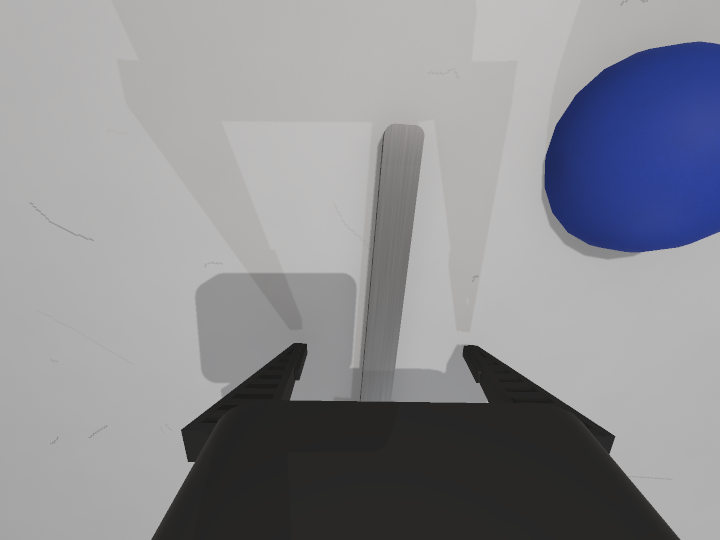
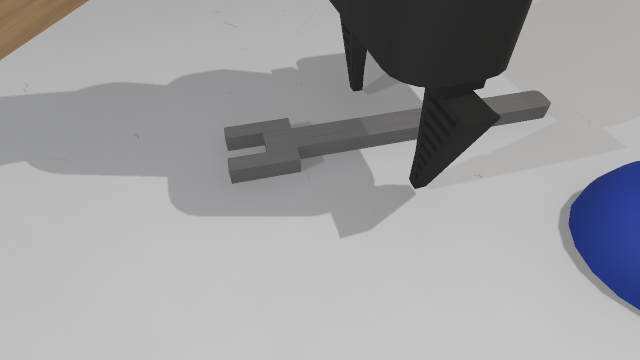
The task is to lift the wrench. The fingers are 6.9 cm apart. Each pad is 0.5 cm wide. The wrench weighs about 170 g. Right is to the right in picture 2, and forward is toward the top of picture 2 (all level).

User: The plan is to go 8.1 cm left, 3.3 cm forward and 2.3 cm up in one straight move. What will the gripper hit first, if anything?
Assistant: Nothing
